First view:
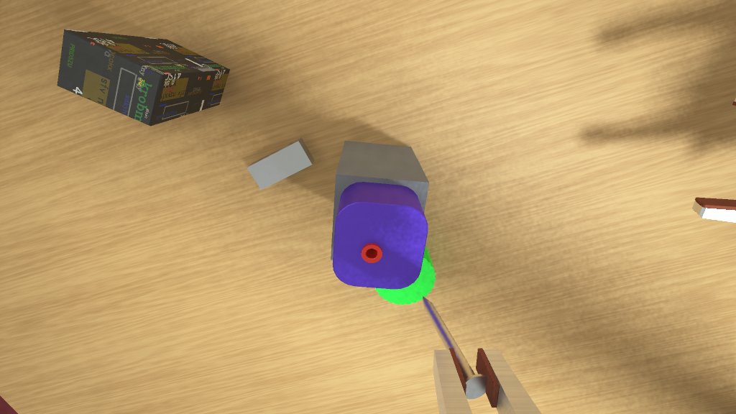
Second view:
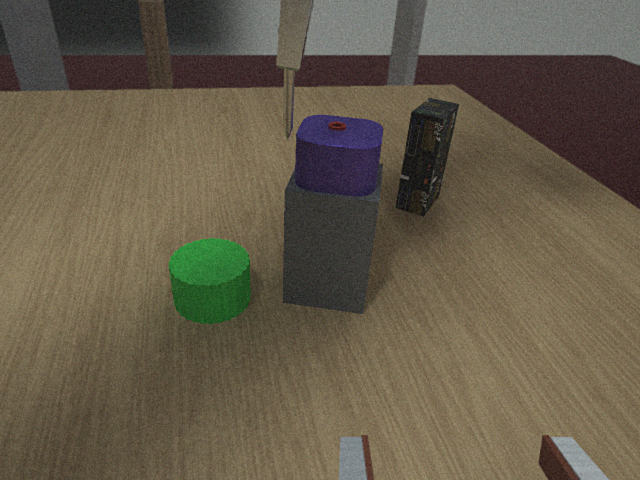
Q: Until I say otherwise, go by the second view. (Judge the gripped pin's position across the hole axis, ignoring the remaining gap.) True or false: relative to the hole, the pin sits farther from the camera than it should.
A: False
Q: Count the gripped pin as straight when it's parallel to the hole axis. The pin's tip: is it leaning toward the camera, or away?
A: away
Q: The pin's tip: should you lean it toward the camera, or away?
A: toward
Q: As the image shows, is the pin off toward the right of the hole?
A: No
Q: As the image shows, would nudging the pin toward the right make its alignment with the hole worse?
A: No
